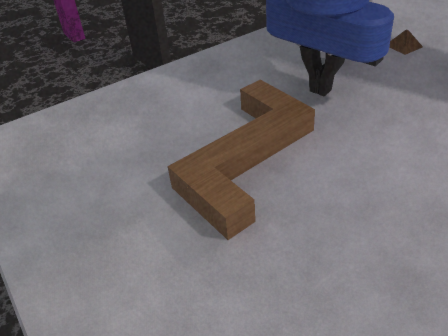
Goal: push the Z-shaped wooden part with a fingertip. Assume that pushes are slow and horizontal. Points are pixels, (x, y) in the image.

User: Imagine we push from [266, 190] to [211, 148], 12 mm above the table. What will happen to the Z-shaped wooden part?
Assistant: It slides, and turns clockwise by about 25° (seen from above).
